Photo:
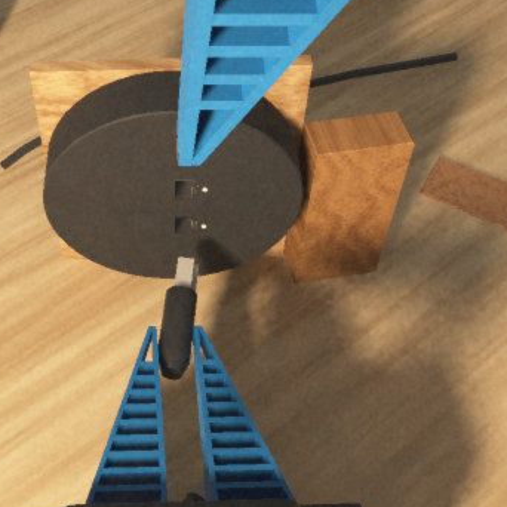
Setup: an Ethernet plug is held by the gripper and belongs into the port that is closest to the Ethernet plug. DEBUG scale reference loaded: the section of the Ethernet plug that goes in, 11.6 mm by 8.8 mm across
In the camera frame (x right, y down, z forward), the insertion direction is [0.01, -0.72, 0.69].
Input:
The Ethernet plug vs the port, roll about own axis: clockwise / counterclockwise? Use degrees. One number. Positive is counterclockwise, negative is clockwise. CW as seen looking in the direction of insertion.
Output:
-3
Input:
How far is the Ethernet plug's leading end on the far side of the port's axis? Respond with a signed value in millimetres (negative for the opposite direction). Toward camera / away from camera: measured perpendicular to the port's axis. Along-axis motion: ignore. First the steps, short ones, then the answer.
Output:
Leading end at [185, 265], port at [183, 226]
Gap along the axis ≈ 18.8 mm
Pushed straight in, it lands at [184, 229]
Its miss has a component of 3.4 px to the far side
Scale that way ≈ 1.41 px/mm
Offset = 3.4 / 1.41 = 2.4 mm
=> +2.4
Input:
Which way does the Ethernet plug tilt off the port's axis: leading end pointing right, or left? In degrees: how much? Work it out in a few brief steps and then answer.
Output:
Leading end at [185, 265]
30 mm back along its center line: [177, 328]
If it were straight, that would be at [188, 328]
The difference has a component of 11.0 px left
At about 2.54 px/mm, that's 11.0 / 2.54 = 4.3 mm
Its tail end leans asin(4.3 / 30) = 8° that way, so its leading end points right
=> 8° right
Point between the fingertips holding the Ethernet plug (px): [174, 330]
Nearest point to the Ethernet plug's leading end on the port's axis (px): [185, 261]
